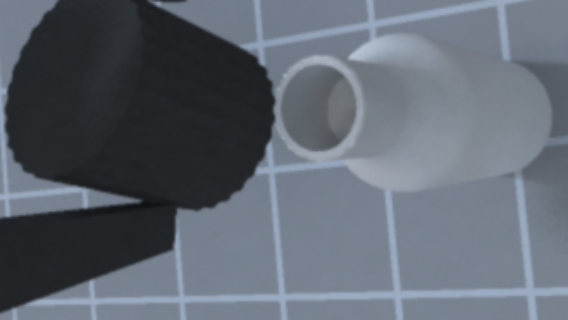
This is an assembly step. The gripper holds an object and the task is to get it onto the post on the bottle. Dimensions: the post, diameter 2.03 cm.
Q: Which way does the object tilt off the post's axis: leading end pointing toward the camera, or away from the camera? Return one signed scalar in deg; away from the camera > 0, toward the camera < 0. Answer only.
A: -7
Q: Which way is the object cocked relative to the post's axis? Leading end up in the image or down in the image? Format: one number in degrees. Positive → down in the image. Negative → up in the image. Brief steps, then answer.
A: Leading end at [209, 126]
20 mm back along its center line: [99, 87]
If it were straight, that would be at [107, 126]
The difference has a component of 38.0 px up in the image
At about 7.6 px/mm, that's 38.0 / 7.6 = 5.0 mm
Its back end leans asin(5.0 / 20) = 14° that way, so its leading end points down in the image
=> 14
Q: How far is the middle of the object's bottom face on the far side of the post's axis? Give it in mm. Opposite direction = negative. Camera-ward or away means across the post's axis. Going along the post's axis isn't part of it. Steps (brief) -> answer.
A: Leading end at [209, 126], post at [317, 107]
Gap along the axis ≈ 27.8 mm
Pushed straight on, it lands at [305, 127]
Its miss has a component of 11.5 px away from the camera
Scale that way ≈ 4.53 px/mm
Offset = 11.5 / 4.53 = 2.5 mm
=> 2.5
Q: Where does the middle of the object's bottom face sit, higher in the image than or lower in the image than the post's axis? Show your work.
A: Leading end at [209, 126], post at [317, 107]
Gap along the axis ≈ 27.8 mm
Pushed straight on, it lands at [305, 127]
Its miss has a component of 19.7 px down in the image
Scale that way ≈ 5.26 px/mm
Offset = 19.7 / 5.26 = 3.7 mm
=> Lower
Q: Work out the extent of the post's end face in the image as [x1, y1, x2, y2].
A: [274, 56, 363, 159]
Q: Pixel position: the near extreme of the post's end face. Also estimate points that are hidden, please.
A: [363, 109]
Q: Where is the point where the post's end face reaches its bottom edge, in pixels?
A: [316, 159]
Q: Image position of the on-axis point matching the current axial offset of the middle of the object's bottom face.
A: [223, 102]
